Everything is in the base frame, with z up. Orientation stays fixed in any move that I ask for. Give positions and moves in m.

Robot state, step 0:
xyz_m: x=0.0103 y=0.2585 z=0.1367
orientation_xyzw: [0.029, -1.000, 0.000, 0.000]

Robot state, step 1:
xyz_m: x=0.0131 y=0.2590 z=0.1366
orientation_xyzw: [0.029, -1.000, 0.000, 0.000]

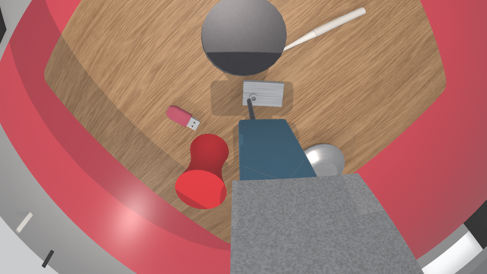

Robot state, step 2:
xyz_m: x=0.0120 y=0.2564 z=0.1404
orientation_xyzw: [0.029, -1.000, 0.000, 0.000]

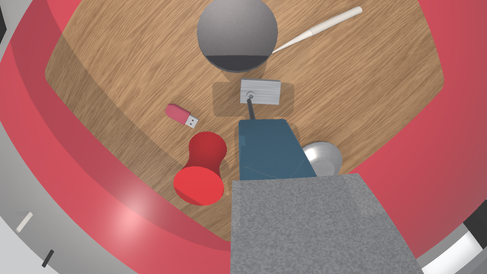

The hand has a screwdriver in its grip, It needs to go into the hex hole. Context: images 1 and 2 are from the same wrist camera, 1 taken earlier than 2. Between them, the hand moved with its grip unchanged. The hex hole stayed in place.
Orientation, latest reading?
[0.029, -1.000, 0.000, 0.000]
